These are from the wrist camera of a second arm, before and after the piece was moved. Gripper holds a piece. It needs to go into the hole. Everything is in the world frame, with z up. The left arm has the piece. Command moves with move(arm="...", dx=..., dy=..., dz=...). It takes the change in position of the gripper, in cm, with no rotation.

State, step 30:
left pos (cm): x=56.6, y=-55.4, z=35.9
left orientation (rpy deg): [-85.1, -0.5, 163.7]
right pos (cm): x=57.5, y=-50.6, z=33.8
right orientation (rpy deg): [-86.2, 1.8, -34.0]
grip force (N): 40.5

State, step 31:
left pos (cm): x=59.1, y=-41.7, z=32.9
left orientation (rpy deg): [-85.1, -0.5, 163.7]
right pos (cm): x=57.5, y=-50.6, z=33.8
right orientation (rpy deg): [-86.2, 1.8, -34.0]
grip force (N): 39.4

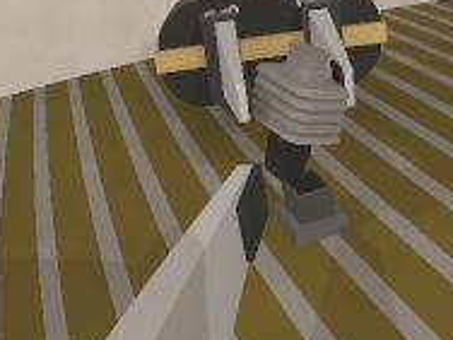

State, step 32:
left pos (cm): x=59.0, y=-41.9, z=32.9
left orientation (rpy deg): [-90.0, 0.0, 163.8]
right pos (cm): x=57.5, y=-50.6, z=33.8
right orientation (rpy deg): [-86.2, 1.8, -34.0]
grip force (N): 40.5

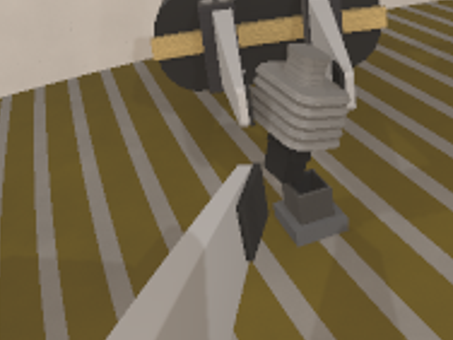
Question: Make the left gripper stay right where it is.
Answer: move(arm="left", dx=0.0, dy=0.0, dz=0.0)
